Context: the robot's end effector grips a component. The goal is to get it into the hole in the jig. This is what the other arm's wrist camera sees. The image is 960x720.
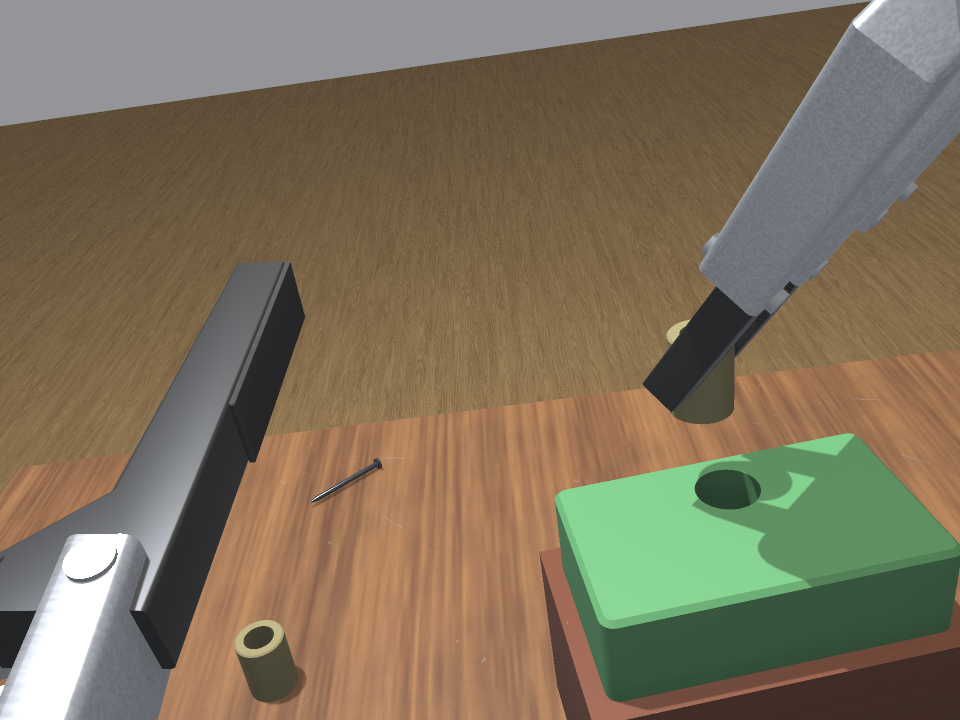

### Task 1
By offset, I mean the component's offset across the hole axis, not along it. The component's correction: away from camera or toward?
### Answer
Toward the camera.
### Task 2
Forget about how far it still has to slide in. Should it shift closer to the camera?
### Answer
Yes
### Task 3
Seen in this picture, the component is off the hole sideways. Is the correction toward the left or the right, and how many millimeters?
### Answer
Toward the right, 6 mm
